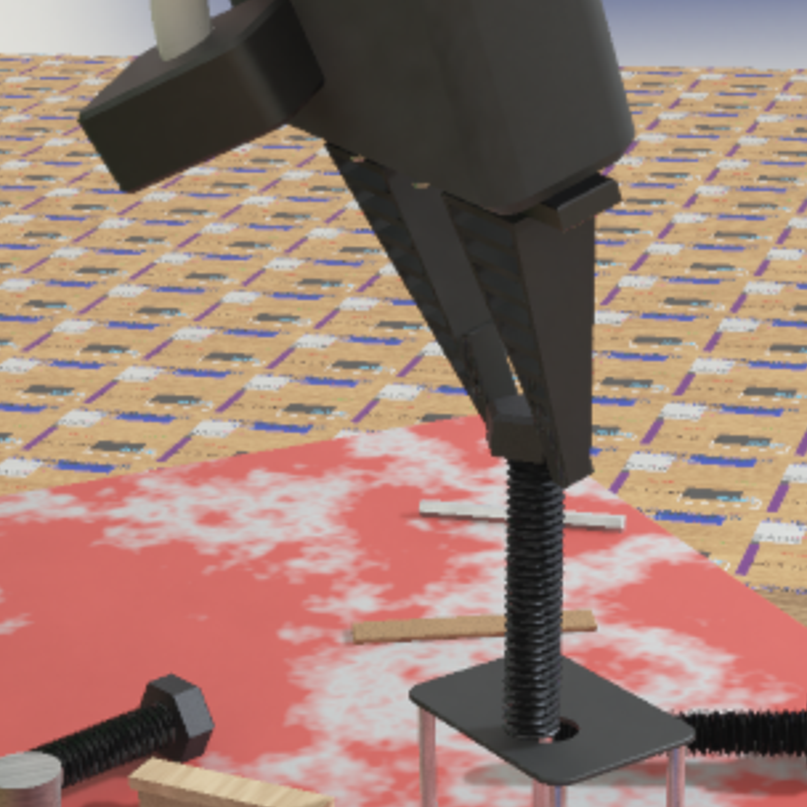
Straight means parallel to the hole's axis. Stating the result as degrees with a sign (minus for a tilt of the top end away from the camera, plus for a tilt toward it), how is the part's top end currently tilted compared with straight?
-2°
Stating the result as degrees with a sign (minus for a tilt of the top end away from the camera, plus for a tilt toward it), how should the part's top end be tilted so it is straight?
+2°
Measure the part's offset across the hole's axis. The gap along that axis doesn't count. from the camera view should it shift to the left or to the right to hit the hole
to the right
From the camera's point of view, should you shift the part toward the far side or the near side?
The far side
